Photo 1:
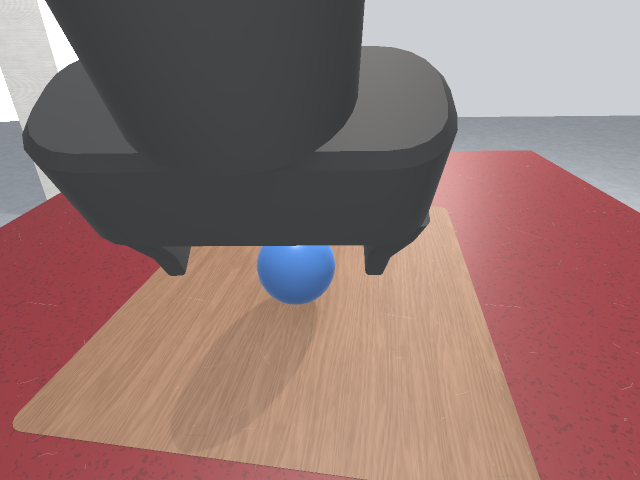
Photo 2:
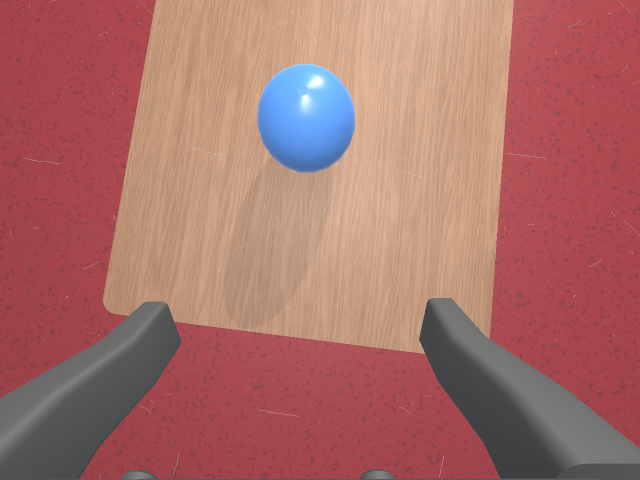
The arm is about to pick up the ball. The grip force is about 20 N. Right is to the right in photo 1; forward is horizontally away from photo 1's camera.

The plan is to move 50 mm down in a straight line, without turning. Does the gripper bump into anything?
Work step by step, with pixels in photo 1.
Path of the gripper's tip: (276, 257) to (281, 331)
Height above the table: 111 mm to 62 mm
Nothing is in the way.
Answer: No
